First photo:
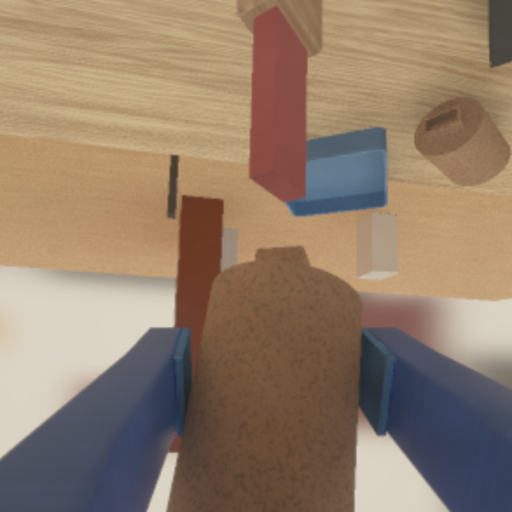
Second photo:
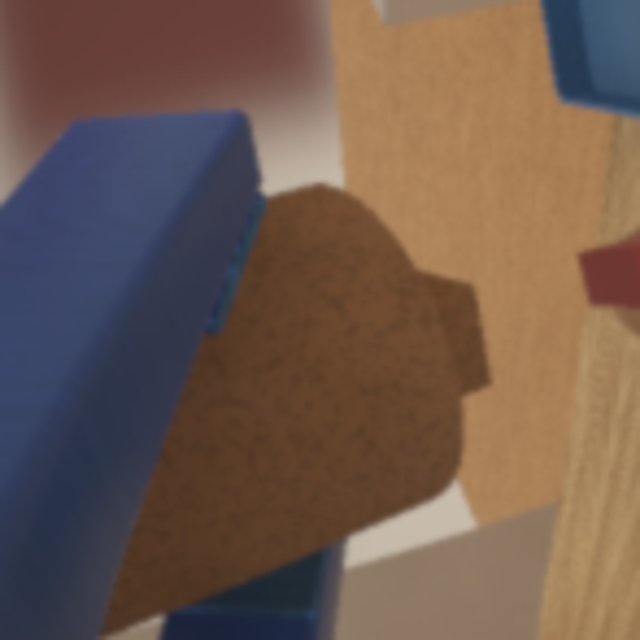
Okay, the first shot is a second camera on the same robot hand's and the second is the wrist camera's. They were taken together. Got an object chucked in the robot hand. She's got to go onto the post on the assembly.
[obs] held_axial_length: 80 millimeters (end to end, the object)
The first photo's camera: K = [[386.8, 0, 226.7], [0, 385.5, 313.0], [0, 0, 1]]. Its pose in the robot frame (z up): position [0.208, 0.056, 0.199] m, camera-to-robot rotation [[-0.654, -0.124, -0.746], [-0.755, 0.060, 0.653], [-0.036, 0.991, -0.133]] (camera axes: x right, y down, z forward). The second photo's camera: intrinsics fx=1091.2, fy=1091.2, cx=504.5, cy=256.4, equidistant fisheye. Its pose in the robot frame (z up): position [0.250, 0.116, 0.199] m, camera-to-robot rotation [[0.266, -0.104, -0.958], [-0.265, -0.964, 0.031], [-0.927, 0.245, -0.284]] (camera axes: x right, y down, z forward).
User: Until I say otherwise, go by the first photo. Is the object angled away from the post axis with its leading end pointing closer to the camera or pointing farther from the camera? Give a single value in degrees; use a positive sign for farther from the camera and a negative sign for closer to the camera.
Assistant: +15
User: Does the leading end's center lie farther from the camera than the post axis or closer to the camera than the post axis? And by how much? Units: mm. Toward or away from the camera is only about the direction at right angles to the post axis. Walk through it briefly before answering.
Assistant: The first photo: leading end at [289, 269], post at [278, 187]
The second photo: leading end at [430, 319], post at [609, 279]
Let g be the gap along the axis, d the offset away from the first photo's camera, and s the offset to the right in the first photo
s ≈ 3.5 mm
In the first photo it looks 22.9 mm out along the axis: 0.9 g + 0.43 d - 0.01 s = 22.9
In the second photo it looks -1.2 mm across the axis (down is positive): -0.56 d + 0.83 s = -1.2
Solving: g = 22.0 mm, d = 7.3 mm
So: 7.3 mm farther
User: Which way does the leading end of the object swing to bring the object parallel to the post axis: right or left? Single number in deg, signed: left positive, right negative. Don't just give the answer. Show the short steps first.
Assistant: Leading end at [289, 269]
50 mm back along its center line: [267, 447]
If it were straight, that would be at [286, 446]
The difference has a component of 18.7 px left
At about 3.9 px/mm, that's 18.7 / 3.9 = 4.8 mm
Its tail end leans asin(4.8 / 50) = 6° that way, so its leading end points right
So: +6
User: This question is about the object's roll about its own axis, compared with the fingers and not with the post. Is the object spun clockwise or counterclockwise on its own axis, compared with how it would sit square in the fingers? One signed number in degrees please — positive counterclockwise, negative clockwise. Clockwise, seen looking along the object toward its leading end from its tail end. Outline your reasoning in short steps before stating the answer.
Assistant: Across its leading end, its midline runs from [267, 270] to [312, 268]
Square in the fingers, that would run from [267, 266] to [312, 273]
So it's rolled about 22° counterclockwise
So: +22
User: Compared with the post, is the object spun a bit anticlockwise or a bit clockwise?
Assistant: clockwise
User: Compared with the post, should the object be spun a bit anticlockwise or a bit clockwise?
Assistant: anticlockwise
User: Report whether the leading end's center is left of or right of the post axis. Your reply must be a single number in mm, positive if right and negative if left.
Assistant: +3.5
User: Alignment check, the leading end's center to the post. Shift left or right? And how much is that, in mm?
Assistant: 3.5 mm left
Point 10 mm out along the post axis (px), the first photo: [278, 221]
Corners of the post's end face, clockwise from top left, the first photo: [248, 177], [273, 169], [305, 196], [283, 202]
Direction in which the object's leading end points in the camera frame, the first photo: [0.17, -0.91, 0.37]
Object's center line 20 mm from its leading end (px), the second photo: [292, 368]
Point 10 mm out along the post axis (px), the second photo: [537, 299]
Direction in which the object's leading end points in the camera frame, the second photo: [0.80, -0.27, 0.54]
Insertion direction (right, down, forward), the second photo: [0.93, -0.25, 0.28]
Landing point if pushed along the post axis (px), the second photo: [585, 276]
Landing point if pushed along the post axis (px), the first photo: [290, 198]
